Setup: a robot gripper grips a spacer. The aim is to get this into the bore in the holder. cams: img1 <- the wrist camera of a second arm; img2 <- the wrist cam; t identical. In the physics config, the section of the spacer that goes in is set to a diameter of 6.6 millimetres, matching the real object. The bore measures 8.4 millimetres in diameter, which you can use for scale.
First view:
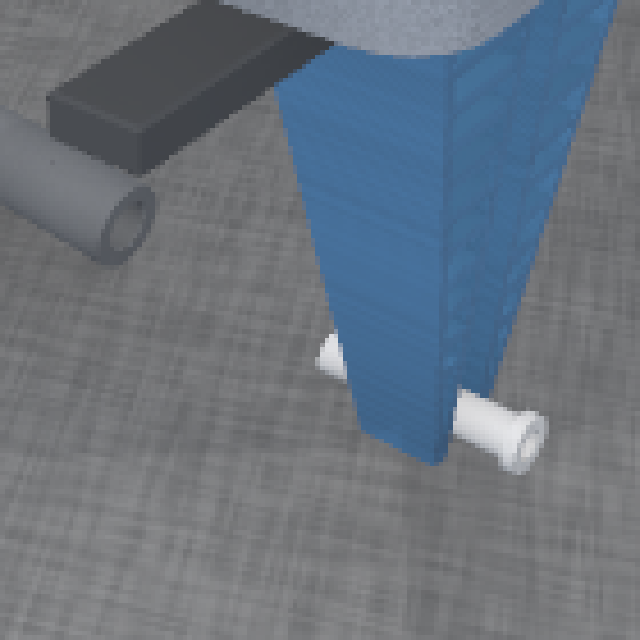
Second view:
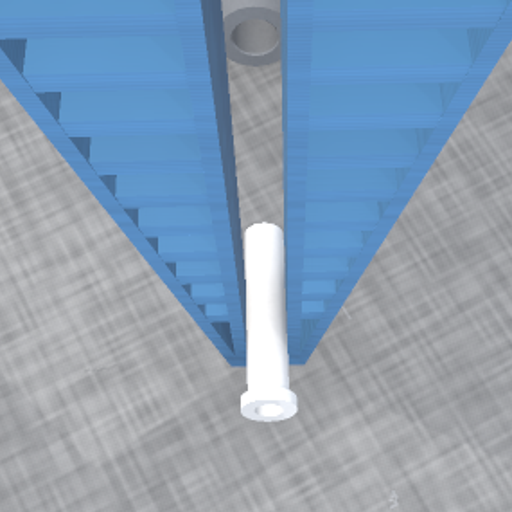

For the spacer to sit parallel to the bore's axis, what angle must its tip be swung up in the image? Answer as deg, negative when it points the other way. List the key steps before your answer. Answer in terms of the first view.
Tip at (331, 350)
30 mm back along its center line: (511, 437)
If it were straight, that would be at (509, 454)
The difference has a component of 16.2 px up in the image
At about 7.22 px/mm, that's 16.2 / 7.22 = 2.2 mm
Its tail end leans asin(2.2 / 30) = 4° that way, so its tip points down in the image
Final answer: +4
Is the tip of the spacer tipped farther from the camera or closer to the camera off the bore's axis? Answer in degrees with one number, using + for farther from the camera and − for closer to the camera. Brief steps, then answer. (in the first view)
If it were straight, the spacer would be seen about 69° from end-on
It's seen about 64° from end-on
Its tail end leans 69 - 64 = 5° closer to the camera, so its tip points farther from the camera
Final answer: +5
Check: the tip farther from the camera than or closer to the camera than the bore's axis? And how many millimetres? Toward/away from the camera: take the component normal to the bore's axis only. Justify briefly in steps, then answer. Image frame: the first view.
The first view: tip at (331, 350), bore at (127, 227)
The second view: tip at (264, 234), bore at (255, 38)
Let g be the gap along the axis, d the offset away from the first view's camera, and s the offset downward in the first view
s ≈ 0.7 mm
In the first view it looks 35.2 mm out along the axis: 0.88 g + 0.47 d = 35.2
In the second view it looks 0.2 mm across the axis (right is positive): 0.7 d - 0.72 s = 0.2
Solving: g = 39.5 mm, d = 1.0 mm
Final answer: Farther, 1.0 mm
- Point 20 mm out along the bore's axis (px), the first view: (227, 285)
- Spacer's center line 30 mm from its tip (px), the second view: (268, 394)
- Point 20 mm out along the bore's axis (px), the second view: (258, 132)
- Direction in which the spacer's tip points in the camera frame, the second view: [-0.04, -0.93, 0.37]
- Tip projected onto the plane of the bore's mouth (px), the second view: (256, 42)
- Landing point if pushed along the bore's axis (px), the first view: (128, 232)
